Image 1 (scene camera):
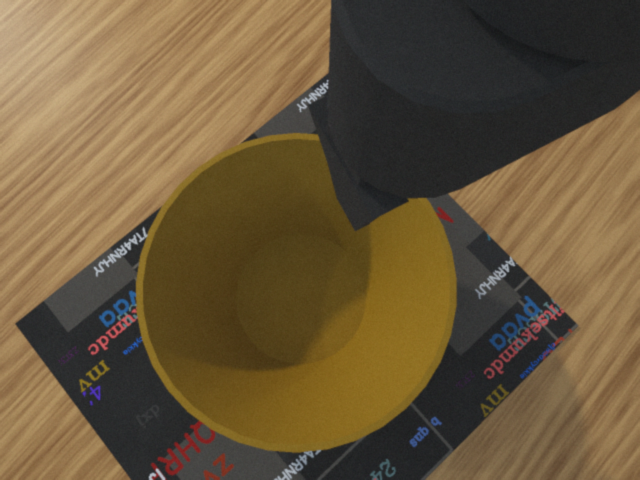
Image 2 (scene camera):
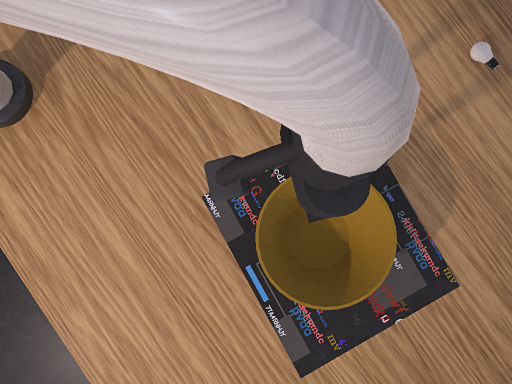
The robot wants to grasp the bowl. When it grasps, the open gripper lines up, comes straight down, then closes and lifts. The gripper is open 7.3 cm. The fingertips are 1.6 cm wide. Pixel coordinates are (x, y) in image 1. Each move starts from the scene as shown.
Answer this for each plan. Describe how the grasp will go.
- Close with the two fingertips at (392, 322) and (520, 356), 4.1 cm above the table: It swings in the fingers, since they grip too far from its center of mass.
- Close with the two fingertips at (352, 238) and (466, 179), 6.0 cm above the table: It swings in the fingers, since they grip too far from its center of mass.
